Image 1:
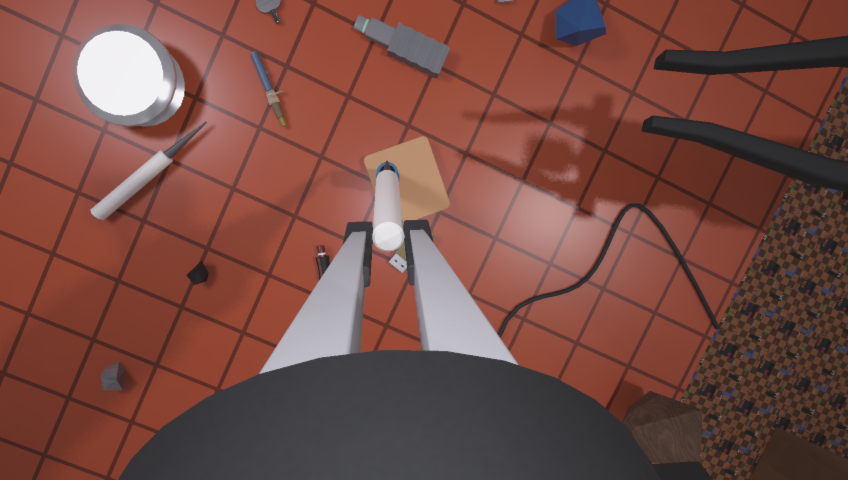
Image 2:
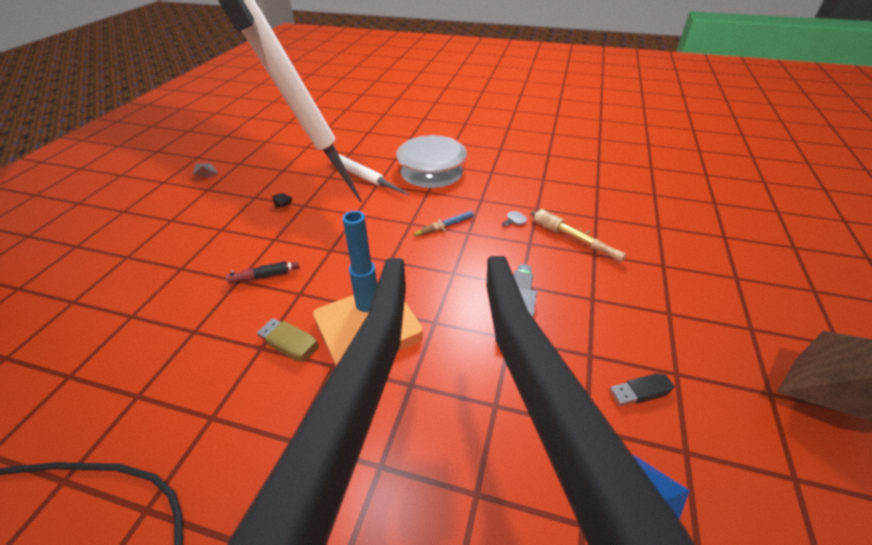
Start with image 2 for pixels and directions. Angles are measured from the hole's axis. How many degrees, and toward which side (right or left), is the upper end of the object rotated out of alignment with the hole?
20.0° to the left
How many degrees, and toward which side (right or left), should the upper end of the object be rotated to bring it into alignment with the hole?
20.0° to the right
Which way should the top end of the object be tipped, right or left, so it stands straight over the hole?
It should be tipped right.
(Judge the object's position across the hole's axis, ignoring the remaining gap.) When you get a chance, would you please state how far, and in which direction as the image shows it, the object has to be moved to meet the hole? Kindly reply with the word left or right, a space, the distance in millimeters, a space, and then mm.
left 6.0 mm
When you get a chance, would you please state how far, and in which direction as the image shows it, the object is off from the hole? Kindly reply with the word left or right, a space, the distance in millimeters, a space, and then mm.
right 6.0 mm
